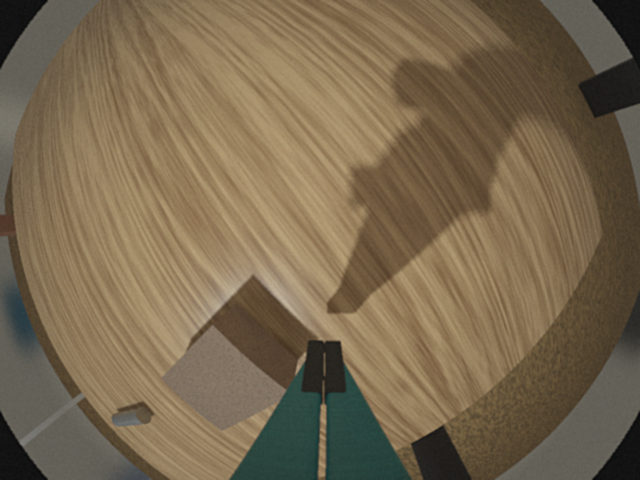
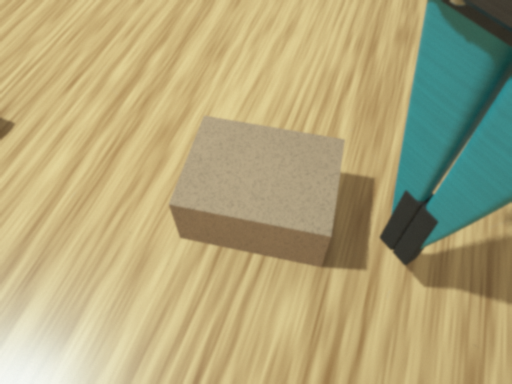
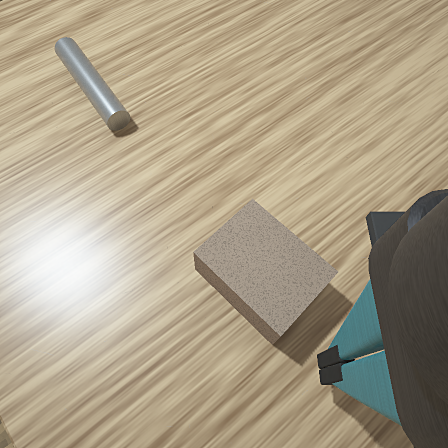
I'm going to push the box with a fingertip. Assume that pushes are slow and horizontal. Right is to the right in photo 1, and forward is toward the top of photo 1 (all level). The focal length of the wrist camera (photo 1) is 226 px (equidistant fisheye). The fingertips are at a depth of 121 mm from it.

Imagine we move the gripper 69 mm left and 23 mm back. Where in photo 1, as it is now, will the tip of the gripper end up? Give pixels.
[220, 365]

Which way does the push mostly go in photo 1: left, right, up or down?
left

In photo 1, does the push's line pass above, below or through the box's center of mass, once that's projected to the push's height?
Above it

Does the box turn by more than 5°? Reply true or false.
true

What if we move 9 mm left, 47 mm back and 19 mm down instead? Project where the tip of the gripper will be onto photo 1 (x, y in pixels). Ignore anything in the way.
[312, 383]

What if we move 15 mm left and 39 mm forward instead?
[296, 281]

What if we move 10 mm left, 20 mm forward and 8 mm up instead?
[306, 322]
